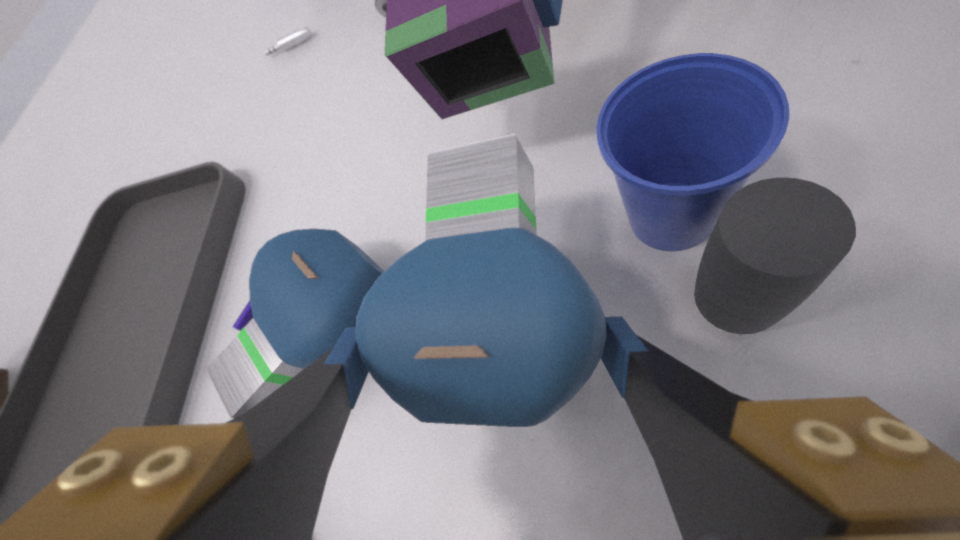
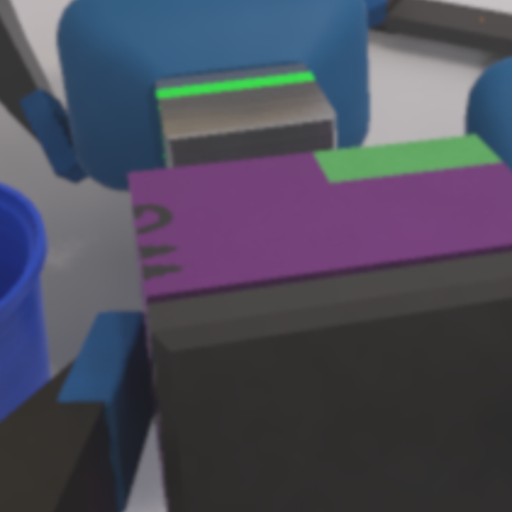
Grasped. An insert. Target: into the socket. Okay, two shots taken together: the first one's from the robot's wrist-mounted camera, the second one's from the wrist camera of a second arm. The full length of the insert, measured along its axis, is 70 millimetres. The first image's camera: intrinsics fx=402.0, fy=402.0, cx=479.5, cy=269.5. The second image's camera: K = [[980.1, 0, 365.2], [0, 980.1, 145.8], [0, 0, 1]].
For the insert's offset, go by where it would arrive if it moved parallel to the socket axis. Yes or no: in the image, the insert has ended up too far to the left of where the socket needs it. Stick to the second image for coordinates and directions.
Yes

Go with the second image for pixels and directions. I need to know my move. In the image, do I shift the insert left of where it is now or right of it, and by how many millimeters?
Right of it, 1.6 mm
